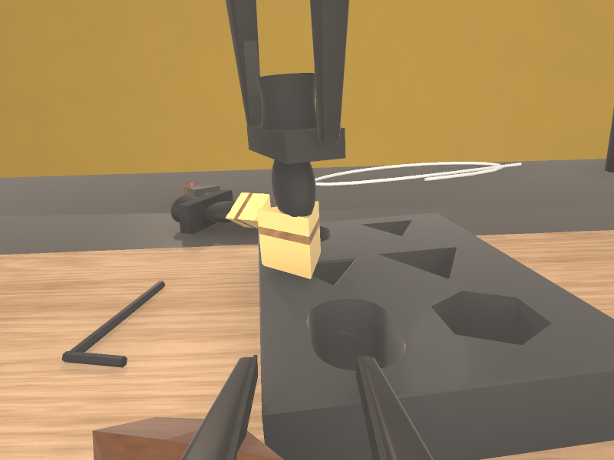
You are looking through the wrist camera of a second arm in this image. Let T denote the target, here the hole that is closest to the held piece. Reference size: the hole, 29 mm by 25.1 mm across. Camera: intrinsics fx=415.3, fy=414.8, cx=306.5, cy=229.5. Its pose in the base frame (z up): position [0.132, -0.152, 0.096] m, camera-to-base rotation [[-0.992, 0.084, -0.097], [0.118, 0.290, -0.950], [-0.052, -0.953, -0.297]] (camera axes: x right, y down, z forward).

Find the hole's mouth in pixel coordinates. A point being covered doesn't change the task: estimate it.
(326, 268)
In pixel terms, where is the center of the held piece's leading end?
(298, 266)
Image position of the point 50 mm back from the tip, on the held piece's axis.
(290, 152)
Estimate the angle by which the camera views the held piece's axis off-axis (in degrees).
68°
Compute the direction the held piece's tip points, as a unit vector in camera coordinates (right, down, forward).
[0.05, 0.95, 0.30]
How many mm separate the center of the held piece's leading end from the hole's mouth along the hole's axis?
2.1 mm
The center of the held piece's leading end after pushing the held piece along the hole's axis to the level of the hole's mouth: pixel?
(298, 270)
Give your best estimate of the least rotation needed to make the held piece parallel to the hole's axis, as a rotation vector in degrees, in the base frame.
[0, 0, 0]
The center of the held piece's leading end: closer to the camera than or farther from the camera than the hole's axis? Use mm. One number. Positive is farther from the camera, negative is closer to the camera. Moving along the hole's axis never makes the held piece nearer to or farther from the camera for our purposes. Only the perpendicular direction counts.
-0.8
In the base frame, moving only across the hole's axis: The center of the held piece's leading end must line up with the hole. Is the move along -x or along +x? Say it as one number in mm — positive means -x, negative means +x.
12.6
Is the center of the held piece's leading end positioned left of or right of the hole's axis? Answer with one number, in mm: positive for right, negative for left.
-12.6
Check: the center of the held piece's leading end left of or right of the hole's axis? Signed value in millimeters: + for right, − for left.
-12.6
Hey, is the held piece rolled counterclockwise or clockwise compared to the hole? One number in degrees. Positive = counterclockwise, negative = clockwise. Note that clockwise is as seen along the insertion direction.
14
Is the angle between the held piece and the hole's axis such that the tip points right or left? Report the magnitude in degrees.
0°
